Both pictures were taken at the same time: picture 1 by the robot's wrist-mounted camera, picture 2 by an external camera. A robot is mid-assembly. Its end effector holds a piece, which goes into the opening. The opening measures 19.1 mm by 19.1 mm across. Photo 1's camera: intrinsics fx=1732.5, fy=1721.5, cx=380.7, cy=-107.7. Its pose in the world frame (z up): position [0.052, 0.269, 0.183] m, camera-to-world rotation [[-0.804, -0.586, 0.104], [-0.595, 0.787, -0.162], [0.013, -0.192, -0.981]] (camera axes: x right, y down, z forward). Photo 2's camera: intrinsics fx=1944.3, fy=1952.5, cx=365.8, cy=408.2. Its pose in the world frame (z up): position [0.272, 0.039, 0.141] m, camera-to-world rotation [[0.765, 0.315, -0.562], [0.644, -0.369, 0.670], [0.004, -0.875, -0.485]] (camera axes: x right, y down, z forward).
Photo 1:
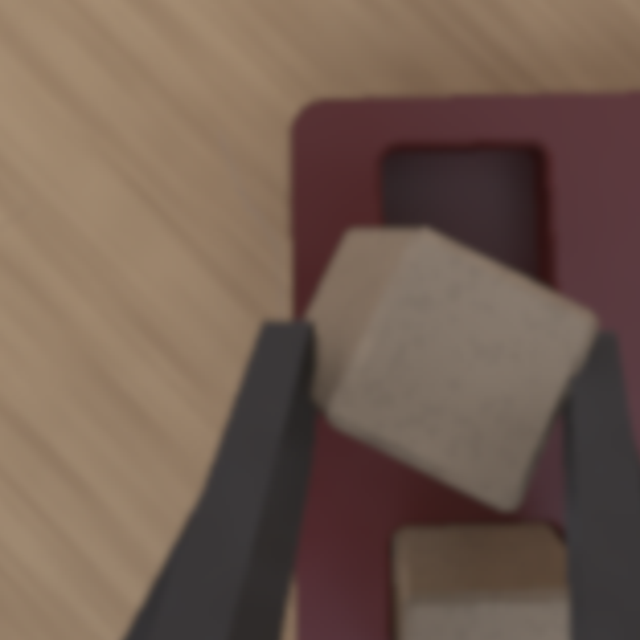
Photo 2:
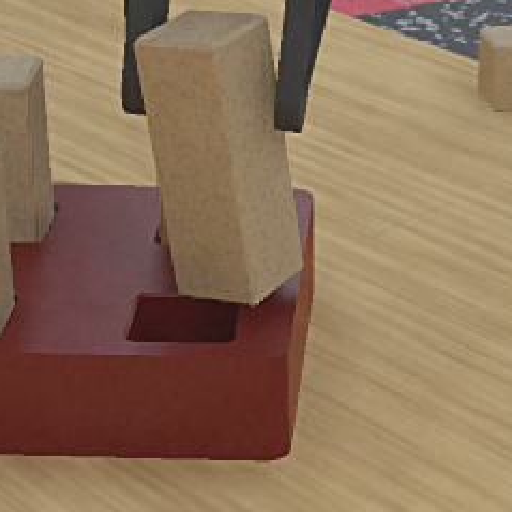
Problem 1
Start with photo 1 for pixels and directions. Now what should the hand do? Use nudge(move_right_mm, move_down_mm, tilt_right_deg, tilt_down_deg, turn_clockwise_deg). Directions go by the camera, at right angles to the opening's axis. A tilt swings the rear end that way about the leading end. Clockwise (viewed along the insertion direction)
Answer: nudge(9.3, -11.4, -7, 0, -28)
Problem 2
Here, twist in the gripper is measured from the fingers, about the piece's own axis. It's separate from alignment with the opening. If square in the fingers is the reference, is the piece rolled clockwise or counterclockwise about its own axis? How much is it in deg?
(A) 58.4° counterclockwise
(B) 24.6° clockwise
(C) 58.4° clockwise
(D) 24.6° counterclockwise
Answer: B
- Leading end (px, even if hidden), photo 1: x=385, y=334
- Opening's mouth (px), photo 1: x=467, y=229
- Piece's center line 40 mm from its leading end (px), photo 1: x=447, y=360
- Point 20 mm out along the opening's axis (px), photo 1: x=479, y=229
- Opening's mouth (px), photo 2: x=184, y=317
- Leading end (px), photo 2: x=242, y=282
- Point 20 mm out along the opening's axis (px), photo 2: x=179, y=215
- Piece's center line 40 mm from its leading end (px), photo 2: x=208, y=78
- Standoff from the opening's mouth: 1.8 mm
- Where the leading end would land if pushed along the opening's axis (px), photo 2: x=242, y=291
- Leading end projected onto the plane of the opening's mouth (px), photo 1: x=385, y=333
